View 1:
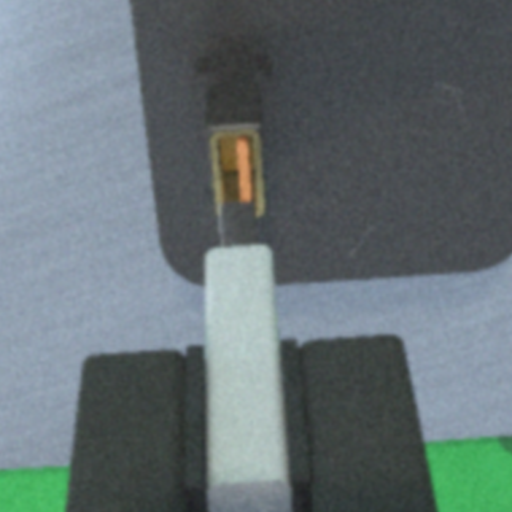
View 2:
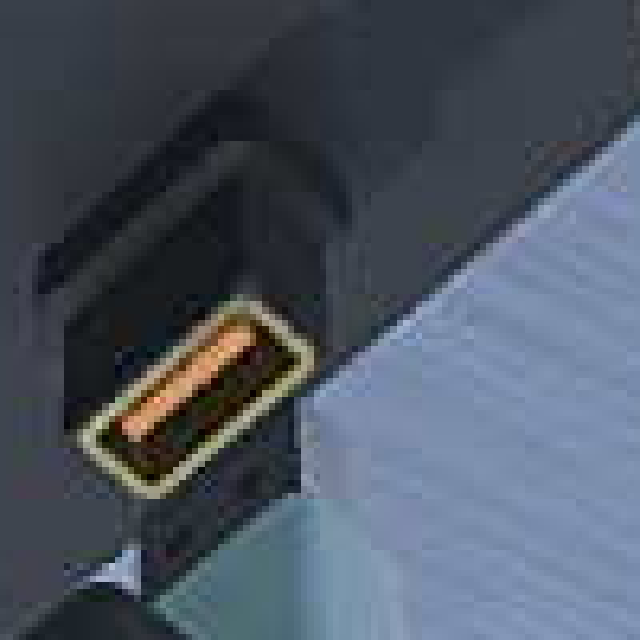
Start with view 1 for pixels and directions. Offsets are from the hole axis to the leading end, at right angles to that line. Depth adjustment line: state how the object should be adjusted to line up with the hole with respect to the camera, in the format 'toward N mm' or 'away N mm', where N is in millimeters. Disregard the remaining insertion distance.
toward 3 mm
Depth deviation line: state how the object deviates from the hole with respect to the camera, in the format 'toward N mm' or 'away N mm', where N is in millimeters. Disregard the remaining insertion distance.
away 3 mm
